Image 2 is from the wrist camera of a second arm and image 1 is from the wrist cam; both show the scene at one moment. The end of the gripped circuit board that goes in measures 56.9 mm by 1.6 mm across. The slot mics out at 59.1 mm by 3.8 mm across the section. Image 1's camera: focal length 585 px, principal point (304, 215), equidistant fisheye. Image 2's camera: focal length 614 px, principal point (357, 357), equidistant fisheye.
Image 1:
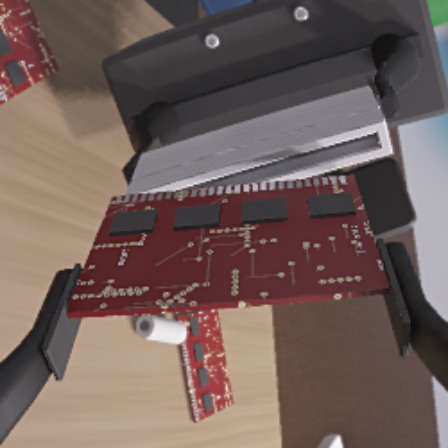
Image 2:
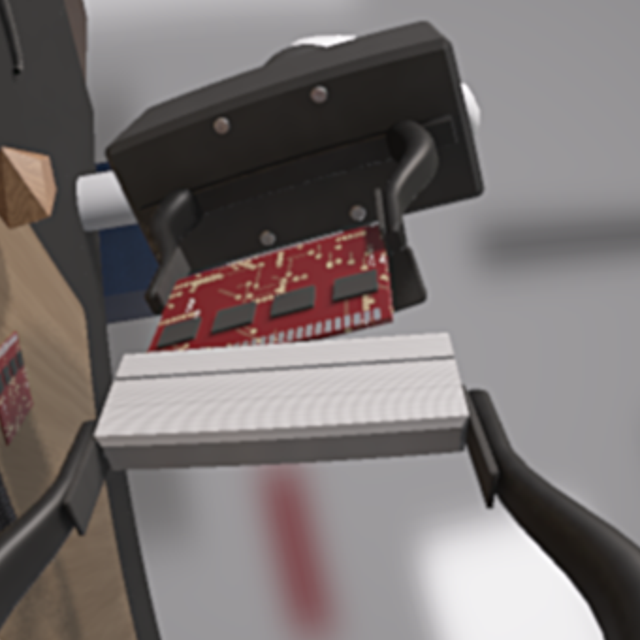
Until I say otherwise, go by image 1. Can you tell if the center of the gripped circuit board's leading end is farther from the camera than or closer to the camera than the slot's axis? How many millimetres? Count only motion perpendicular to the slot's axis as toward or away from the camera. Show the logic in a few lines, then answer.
Image 1: leading end at (231, 187), slot at (255, 175)
Image 2: leading end at (255, 353), slot at (283, 360)
Let g be the gap along the axis, d the offset away from image 1's camera, and s the offset to the right in image 1
s ≈ -5.5 mm
In image 1 it looks 3.1 mm out along the axis: 0.48 g + 0.87 d + 0.04 s = 3.1
In image 2 it looks -5.8 mm across the axis (right is positive): -0.55 d + 0.84 s = -5.8
Solving: g = 3.0 mm, d = 2.1 mm
Answer: 2.1 mm farther
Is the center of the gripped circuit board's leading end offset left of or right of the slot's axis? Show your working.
Leading end at (231, 187), slot at (255, 175)
Gap along the axis ≈ 2.9 mm
Pushed straight in, it lands at (232, 181)
Its miss has a component of 23.4 px left
Scale that way ≈ 4.26 px/mm
Offset = 23.4 / 4.26 = 5.5 mm
Answer: Left
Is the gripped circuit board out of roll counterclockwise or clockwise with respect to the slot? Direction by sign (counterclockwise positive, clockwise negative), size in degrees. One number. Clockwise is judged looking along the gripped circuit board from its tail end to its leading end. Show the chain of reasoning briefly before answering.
Across its leading end, its midline runs from (116, 198) to (350, 177)
Matched to the slot, that would run from (125, 220) to (346, 153)
So it's rolled about 13° clockwise
Answer: -13
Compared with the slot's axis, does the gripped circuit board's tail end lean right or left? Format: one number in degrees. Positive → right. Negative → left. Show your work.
Leading end at (231, 187)
30 mm back along its center line: (226, 263)
If it were straight, that would be at (224, 268)
The difference has a component of 1.7 px right
At about 5.31 px/mm, that's 1.7 / 5.31 = 0.3 mm
Its tail end leans asin(0.3 / 30) = 1° that way, so its leading end points left
Answer: 1
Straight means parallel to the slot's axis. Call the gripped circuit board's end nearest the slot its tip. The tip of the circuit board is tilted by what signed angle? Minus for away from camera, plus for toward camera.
-2°
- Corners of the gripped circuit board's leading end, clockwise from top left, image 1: (116, 195), (350, 174), (350, 180), (117, 201)
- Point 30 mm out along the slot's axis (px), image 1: (254, 251)
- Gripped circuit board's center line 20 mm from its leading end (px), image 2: (266, 300)
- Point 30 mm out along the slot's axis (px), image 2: (291, 279)
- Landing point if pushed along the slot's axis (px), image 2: (254, 363)
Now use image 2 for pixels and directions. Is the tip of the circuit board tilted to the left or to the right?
The tip is tilted to the left.
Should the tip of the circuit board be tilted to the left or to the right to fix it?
The tip should be tilted to the right.
